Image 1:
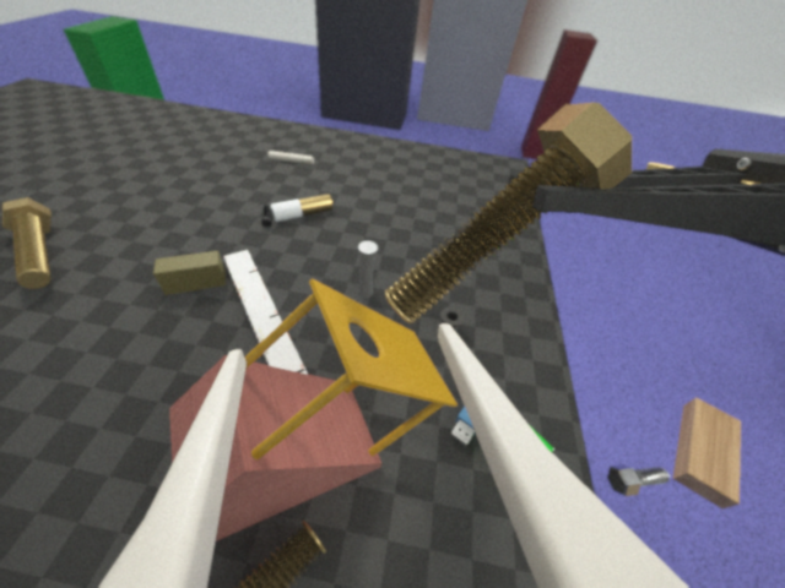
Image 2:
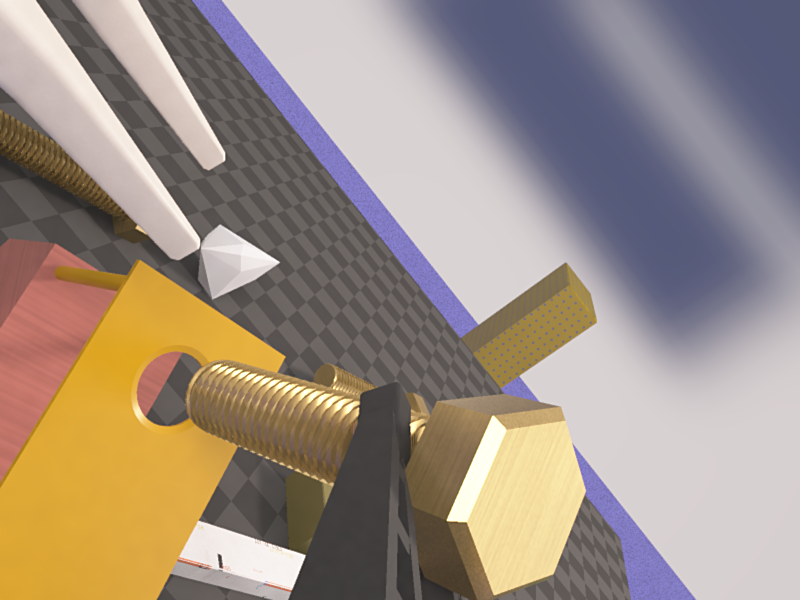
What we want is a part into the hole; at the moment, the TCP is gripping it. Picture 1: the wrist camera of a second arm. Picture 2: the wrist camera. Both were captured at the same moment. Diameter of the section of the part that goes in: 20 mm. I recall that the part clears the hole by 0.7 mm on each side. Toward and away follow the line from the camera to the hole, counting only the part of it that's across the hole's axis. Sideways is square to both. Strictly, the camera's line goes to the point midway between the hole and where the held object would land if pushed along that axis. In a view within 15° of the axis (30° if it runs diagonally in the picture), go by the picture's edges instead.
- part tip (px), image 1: (398, 307)
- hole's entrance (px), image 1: (366, 337)
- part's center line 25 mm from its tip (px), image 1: (441, 270)
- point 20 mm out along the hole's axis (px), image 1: (398, 311)
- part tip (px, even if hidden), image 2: (218, 395)
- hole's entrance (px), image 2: (174, 389)
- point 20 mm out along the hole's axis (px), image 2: (210, 402)
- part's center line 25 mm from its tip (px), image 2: (270, 414)
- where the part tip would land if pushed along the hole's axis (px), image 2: (178, 381)
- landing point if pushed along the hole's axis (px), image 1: (363, 336)

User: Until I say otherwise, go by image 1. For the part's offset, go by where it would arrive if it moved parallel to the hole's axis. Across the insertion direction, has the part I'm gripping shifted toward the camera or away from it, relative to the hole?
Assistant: It has shifted toward the camera.

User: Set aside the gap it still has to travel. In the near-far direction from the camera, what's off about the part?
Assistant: It's too near the camera.

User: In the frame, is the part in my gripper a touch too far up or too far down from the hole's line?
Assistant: up

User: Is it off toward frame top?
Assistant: Yes
